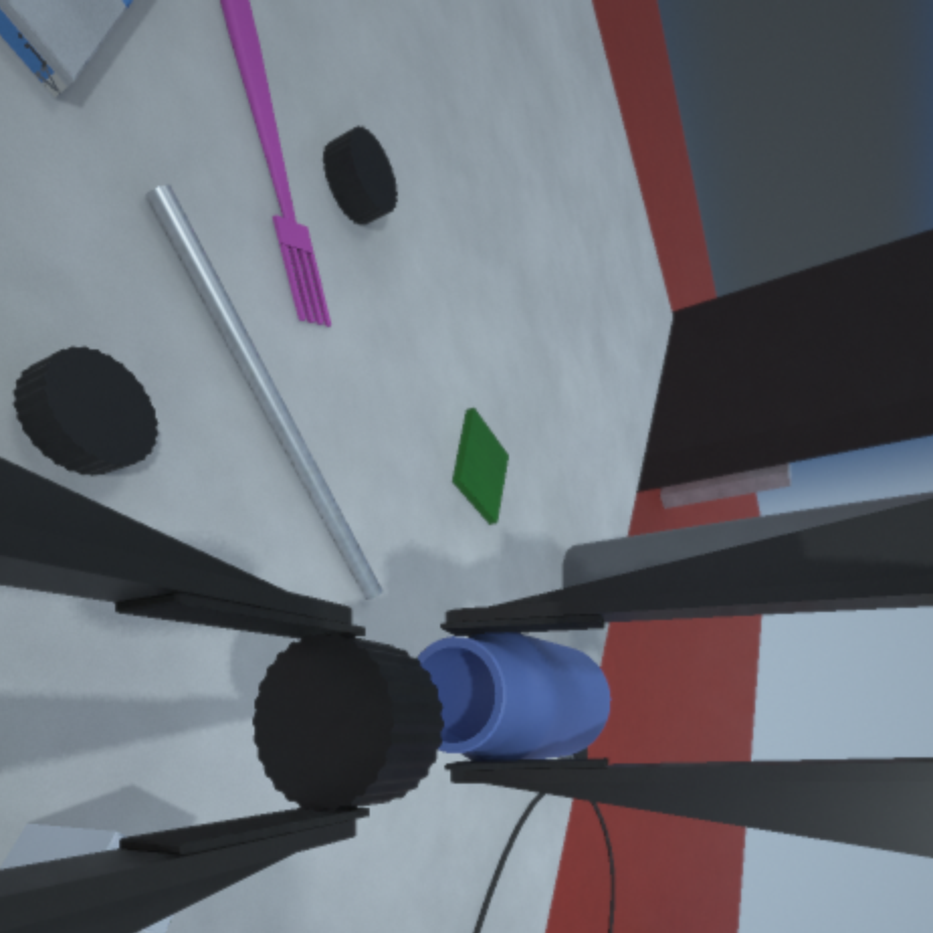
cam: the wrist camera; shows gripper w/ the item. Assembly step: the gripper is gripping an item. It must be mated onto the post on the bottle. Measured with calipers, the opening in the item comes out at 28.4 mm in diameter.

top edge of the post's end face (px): (453, 638)
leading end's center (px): (375, 723)
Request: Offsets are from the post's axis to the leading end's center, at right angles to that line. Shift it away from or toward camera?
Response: Toward
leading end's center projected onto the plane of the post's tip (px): (436, 722)
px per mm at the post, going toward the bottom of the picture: 4.3
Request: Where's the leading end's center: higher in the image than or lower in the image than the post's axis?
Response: lower
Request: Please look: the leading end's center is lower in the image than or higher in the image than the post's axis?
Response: lower
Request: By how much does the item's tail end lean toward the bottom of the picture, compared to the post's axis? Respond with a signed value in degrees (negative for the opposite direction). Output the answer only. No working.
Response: -2
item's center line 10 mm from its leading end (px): (342, 722)
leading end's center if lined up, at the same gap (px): (392, 691)
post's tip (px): (452, 695)
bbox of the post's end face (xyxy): [405, 638, 502, 750]
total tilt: 2°
